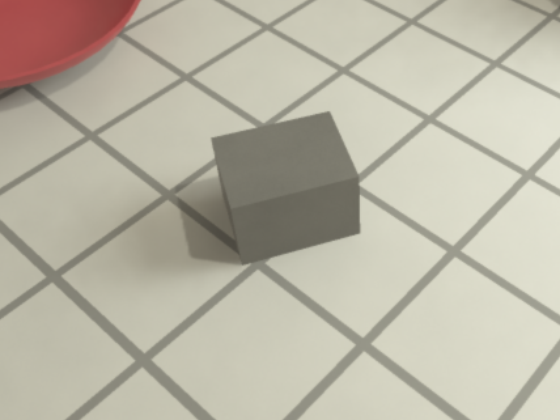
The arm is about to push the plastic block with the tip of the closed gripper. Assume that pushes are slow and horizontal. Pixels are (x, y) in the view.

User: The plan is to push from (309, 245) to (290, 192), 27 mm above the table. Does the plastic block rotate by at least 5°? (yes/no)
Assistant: no
